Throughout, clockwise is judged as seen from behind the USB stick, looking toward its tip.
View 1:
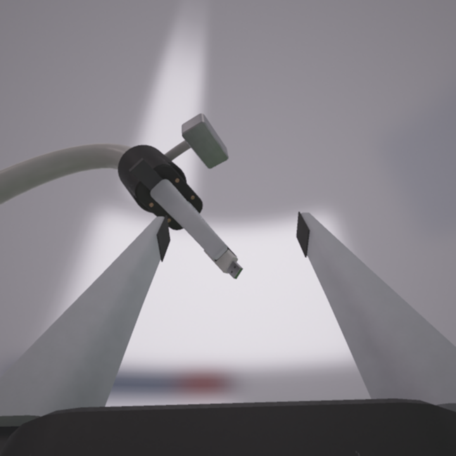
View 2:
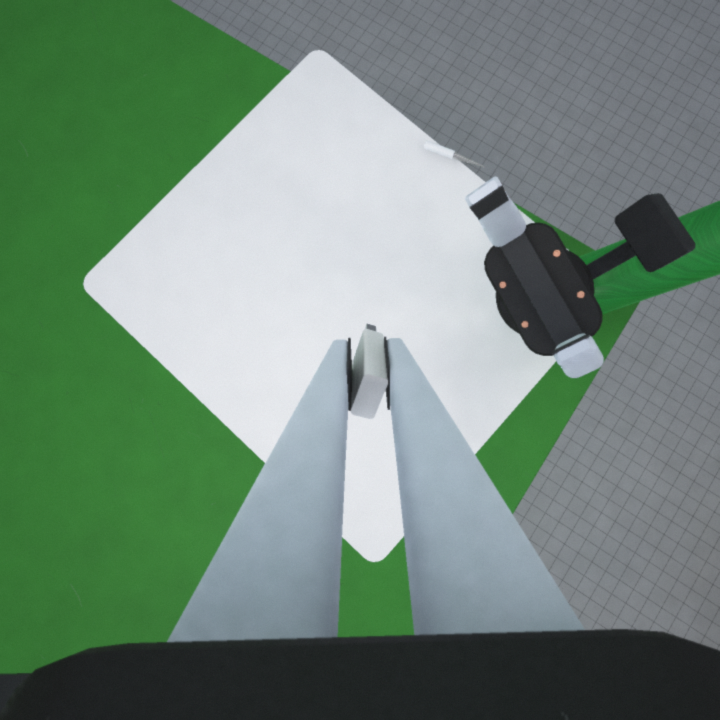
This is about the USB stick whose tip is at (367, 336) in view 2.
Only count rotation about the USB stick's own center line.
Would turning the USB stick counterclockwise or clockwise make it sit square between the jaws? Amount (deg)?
Counterclockwise, 19.4°

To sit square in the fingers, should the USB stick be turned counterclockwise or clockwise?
Counterclockwise
